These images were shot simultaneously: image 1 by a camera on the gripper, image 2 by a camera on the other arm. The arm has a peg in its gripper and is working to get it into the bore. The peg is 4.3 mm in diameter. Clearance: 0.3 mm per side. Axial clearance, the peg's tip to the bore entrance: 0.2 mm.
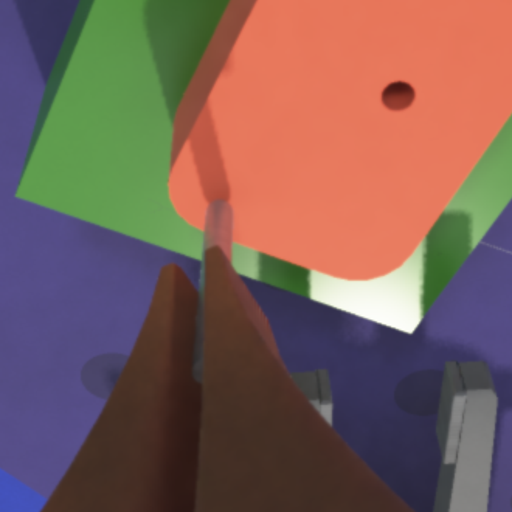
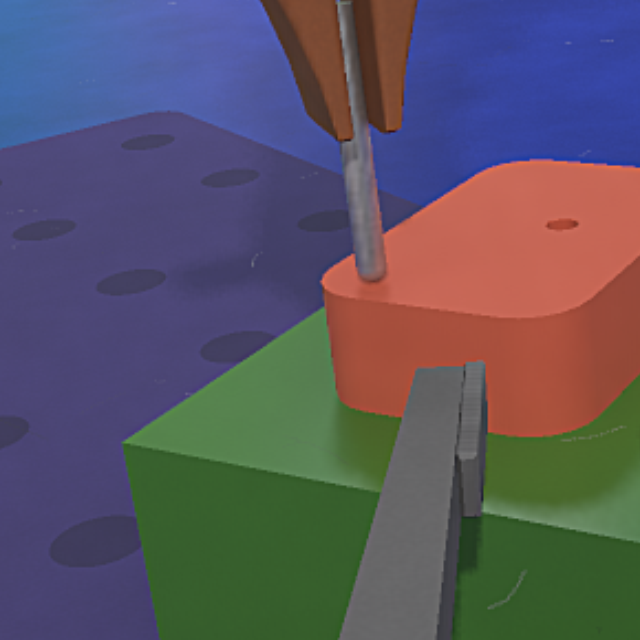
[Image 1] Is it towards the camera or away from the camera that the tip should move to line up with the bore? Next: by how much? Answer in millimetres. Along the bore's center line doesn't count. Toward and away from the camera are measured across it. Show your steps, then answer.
Image 1: tip at (220, 206), bore at (398, 96)
Image 2: tip at (373, 281), bore at (562, 224)
Let g be the gap along the axis, d the offset away from image 1's camera, and s the offset to the right in image 1
s ≈ -27.6 mm
In image 1 it looks 9.4 mm out along the axis: 0.52 g + 0.84 d + 0.15 s = 9.4
In image 2 it looks -5.8 mm out along the axis: 0.94 g - 0.34 d + 0.02 s = -5.8
Solving: g = 0.2 mm, d = 16.0 mm
So: Towards, 16.0 mm
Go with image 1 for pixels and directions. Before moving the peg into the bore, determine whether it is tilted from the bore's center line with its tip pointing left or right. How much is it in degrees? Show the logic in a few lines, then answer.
Tip at (220, 206)
10 mm back along its center line: (217, 242)
If it were straight, that would be at (219, 247)
The difference has a component of 1.0 px left
At about 6.91 px/mm, that's 1.0 / 6.91 = 0.1 mm
Its tail end leans asin(0.1 / 10) = 1° that way, so its tip points right
So: Right, 1°
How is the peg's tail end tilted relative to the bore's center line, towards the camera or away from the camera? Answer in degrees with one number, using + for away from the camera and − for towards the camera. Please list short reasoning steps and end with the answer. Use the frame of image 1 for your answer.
If it were straight, the peg would be seen about 36° from end-on
It's seen about 32° from end-on
Its tail end leans 36 - 32 = 4° towards the camera, so its tip points away from the camera
So: -4
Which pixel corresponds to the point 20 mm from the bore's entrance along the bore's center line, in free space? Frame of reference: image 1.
(417, 176)
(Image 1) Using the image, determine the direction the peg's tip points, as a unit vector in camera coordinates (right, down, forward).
[0.01, -0.53, 0.85]
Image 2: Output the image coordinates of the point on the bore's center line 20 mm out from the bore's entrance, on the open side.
(552, 93)
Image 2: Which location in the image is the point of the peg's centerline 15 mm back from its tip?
(359, 175)
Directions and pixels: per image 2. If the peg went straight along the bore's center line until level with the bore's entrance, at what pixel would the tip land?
(373, 282)
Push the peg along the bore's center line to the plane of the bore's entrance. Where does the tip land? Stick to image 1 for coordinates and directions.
(220, 205)
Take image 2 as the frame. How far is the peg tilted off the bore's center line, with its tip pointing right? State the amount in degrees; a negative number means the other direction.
1
